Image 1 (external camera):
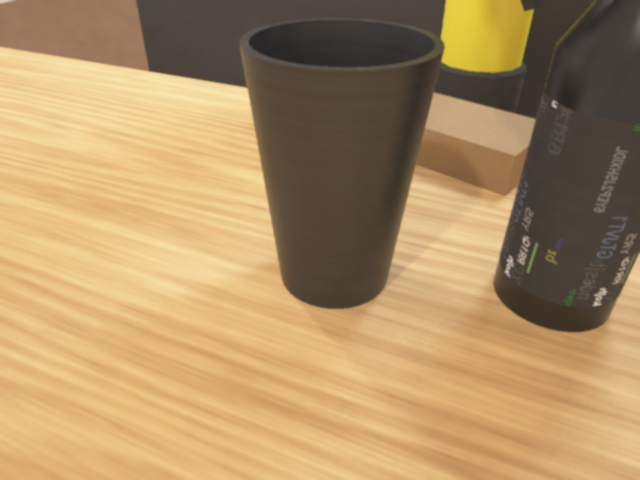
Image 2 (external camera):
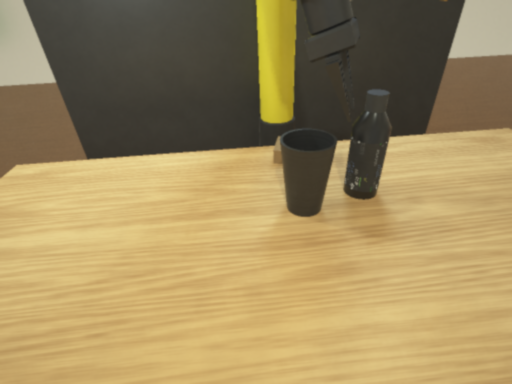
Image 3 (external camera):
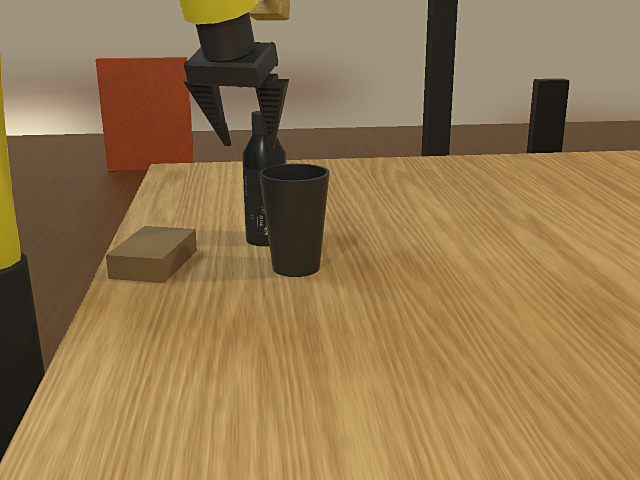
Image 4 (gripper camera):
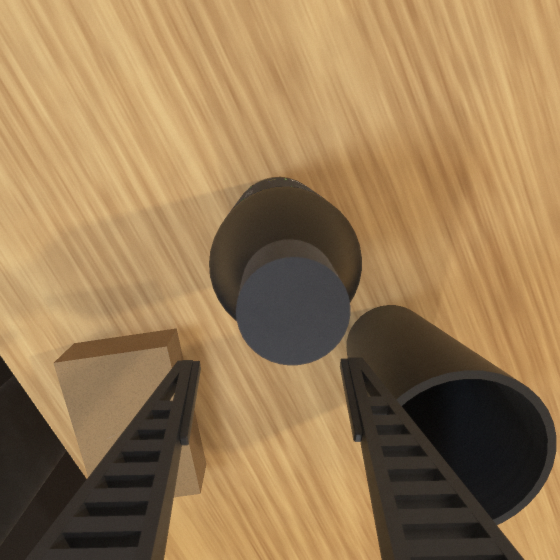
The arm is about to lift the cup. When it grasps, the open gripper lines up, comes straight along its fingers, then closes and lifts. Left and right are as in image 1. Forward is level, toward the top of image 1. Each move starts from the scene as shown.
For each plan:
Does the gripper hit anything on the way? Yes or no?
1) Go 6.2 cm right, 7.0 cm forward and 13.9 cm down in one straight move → Yes
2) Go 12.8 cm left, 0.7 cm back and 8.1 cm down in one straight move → Yes
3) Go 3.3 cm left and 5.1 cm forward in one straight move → No
